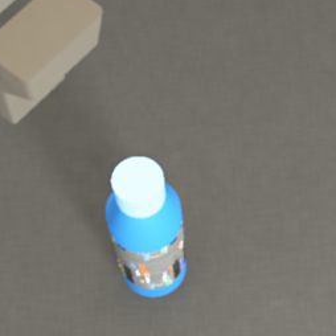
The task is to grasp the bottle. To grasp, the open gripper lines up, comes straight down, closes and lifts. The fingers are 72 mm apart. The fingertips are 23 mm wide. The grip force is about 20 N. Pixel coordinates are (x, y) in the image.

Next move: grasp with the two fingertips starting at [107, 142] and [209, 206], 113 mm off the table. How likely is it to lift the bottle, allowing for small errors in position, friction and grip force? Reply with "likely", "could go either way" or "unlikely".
could go either way
